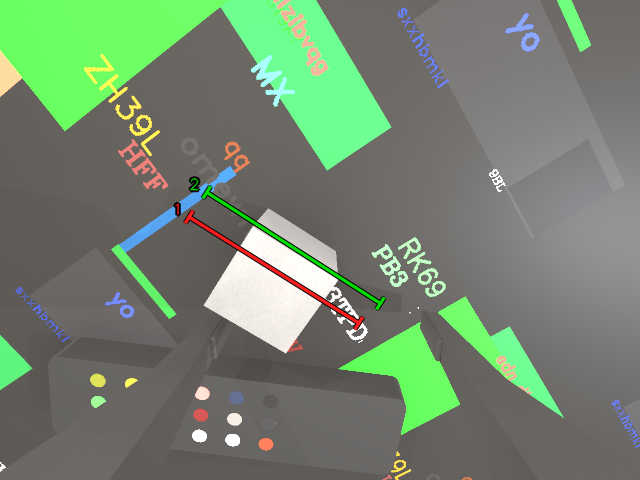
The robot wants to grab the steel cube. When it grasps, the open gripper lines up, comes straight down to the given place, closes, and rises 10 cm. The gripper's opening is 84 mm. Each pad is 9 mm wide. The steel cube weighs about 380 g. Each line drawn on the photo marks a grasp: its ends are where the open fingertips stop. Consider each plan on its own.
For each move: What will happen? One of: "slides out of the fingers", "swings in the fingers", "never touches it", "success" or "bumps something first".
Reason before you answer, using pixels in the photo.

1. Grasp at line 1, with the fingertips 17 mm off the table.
Open fingertips: (189, 217) and (358, 323)
Way in: clear.
The fingers overlap it by 19 mm from their tips.
Width at the pads: 36 mm
Once gripped, the pads press on it head-on.
Weight: about 380 g
Center of mass: (276, 275), 1 mm horizontally from the middle of where it's gripped
The pads can hold that.
Answer: success

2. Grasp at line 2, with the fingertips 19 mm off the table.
Open fingertips: (206, 192) and (380, 303)
Way in: clear.
The fingers overlap it by 17 mm from their tips.
Width at the pads: 35 mm
Once gripped, the pads press on it head-on.
Weight: about 380 g
Center of mass: (276, 275), 16 mm horizontally from the middle of where it's gripped
The pads can hold that.
Answer: success
